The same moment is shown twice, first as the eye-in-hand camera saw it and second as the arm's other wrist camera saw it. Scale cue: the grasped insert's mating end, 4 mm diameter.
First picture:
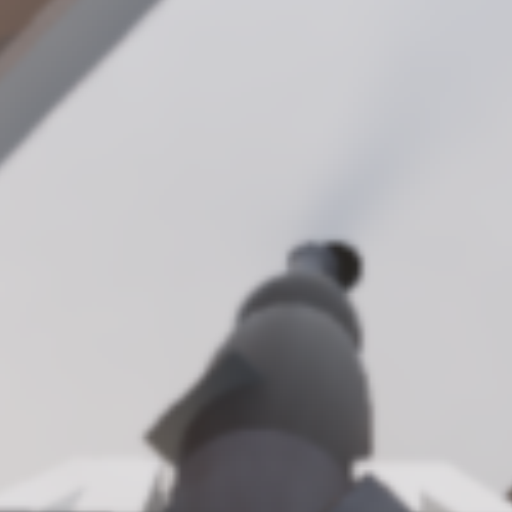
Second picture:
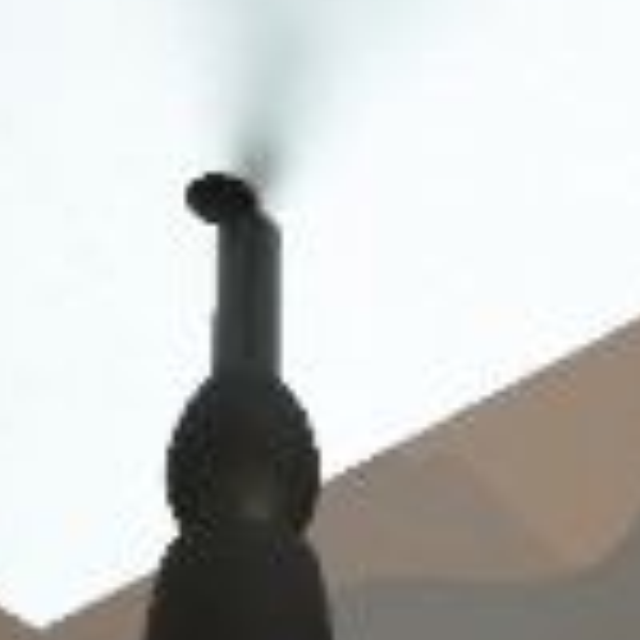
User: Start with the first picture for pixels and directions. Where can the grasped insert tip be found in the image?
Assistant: (311, 266)

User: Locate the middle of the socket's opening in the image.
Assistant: (334, 268)

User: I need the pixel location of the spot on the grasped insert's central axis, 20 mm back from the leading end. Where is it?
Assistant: (295, 347)

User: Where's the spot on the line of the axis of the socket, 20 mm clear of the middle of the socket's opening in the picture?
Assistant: (359, 347)

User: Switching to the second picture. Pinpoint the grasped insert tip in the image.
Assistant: (249, 233)

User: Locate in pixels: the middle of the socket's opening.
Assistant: (221, 200)

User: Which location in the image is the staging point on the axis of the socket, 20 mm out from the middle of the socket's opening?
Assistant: (169, 457)

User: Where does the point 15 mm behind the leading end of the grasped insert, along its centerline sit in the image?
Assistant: (243, 426)

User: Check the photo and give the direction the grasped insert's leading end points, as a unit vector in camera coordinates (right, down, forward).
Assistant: [0.00, -0.81, 0.59]

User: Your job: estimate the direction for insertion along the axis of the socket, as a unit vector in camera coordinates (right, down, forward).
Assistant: [0.12, -0.80, 0.58]

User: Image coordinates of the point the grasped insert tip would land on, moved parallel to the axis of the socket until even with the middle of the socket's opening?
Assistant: (253, 211)

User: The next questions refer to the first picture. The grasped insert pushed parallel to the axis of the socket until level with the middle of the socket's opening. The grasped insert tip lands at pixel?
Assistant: (309, 260)

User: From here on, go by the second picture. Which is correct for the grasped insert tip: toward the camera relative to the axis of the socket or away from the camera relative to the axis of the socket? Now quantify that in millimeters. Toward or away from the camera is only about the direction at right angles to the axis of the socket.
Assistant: 0.4 mm away

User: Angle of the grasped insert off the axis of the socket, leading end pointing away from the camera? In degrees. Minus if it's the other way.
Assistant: 1

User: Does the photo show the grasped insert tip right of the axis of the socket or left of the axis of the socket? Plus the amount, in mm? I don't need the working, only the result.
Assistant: 2.0 mm right

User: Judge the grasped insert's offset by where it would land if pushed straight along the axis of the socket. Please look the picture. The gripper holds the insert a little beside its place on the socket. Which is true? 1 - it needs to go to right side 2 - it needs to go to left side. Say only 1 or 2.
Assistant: 2

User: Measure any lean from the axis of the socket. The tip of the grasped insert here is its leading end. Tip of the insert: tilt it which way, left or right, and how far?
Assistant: 7° to the right

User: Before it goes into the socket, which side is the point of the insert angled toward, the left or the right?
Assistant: It's angled toward the left.

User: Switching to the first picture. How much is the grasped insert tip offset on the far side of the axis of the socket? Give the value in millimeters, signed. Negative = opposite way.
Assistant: -1.2

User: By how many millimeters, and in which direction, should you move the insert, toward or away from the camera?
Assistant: 1.2 mm away from the camera
